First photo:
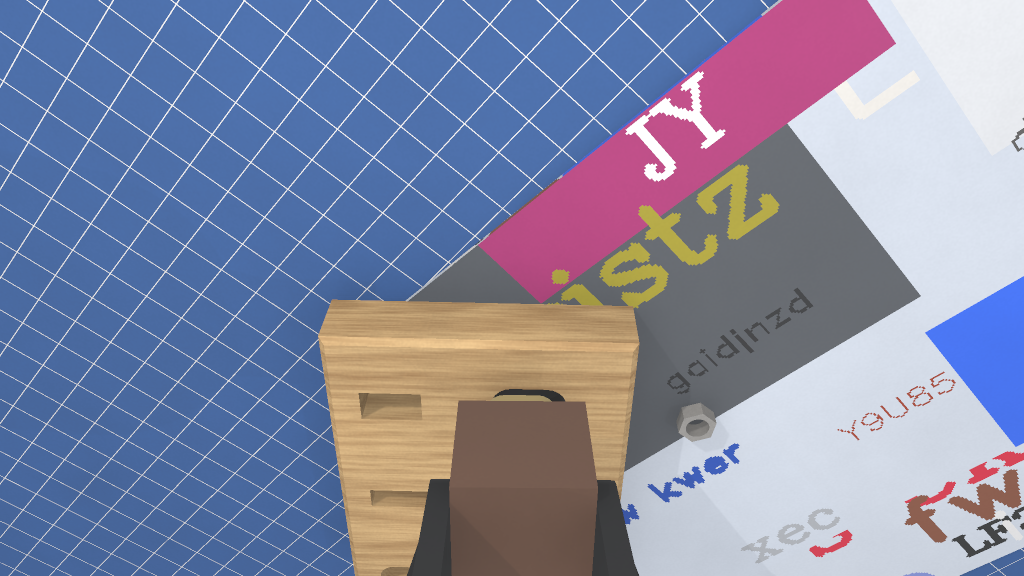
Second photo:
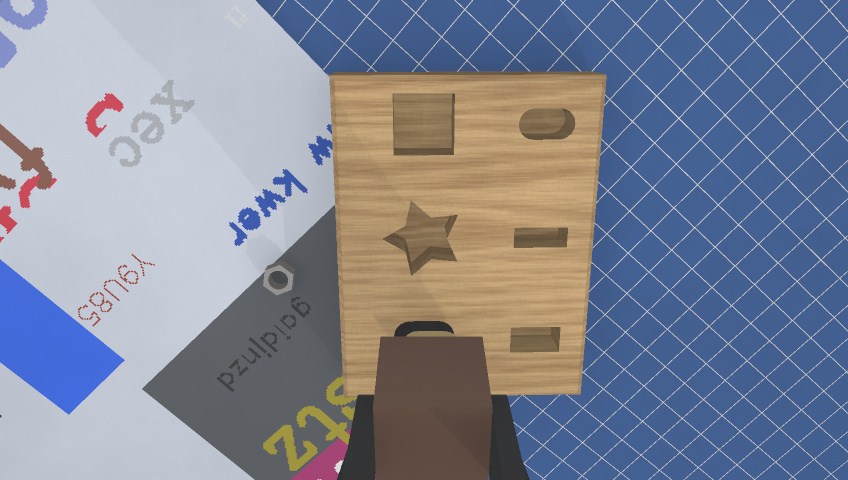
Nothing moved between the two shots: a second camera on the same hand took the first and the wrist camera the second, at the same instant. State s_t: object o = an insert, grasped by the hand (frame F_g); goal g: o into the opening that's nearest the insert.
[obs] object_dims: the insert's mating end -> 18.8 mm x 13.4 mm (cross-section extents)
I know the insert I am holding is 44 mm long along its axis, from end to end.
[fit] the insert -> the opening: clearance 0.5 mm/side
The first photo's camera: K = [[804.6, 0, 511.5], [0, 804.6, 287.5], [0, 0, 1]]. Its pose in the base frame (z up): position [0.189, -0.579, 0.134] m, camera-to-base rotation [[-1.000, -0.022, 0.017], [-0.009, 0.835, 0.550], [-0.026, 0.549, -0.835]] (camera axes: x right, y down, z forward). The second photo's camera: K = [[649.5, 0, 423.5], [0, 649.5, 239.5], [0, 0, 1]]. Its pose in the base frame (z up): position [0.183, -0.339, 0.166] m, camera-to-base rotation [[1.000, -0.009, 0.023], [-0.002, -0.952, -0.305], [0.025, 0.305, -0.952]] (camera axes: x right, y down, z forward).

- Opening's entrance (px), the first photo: (528, 410)
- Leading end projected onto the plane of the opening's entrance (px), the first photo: (520, 407)
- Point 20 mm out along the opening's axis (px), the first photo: (527, 465)
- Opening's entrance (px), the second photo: (424, 341)
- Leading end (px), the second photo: (430, 347)
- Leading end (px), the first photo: (520, 415)
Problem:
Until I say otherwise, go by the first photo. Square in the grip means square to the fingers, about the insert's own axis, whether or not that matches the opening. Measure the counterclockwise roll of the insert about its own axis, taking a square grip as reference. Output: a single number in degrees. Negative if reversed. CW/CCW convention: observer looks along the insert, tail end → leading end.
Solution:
0
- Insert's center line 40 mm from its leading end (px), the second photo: (432, 434)
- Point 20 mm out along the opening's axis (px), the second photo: (425, 371)
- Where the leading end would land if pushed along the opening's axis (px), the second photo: (430, 343)
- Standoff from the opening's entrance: 3.1 mm
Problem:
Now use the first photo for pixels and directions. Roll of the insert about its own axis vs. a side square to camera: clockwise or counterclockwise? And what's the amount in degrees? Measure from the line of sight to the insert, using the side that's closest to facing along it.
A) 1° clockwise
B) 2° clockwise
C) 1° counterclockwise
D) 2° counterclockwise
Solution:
B
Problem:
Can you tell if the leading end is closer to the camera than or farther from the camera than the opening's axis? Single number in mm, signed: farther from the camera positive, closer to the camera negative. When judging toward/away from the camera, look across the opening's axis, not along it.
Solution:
-0.8
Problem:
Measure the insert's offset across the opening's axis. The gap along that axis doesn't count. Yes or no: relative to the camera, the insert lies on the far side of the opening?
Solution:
No
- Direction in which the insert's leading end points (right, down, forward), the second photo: [0.00, -0.43, 0.90]
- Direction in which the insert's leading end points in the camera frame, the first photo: [0.00, -0.43, 0.90]
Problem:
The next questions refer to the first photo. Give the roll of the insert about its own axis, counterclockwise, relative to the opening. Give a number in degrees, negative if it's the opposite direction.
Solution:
0
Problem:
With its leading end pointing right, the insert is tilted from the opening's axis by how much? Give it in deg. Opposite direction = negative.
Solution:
-1
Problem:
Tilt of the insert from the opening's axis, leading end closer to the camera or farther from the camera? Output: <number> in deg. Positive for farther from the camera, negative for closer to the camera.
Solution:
+8
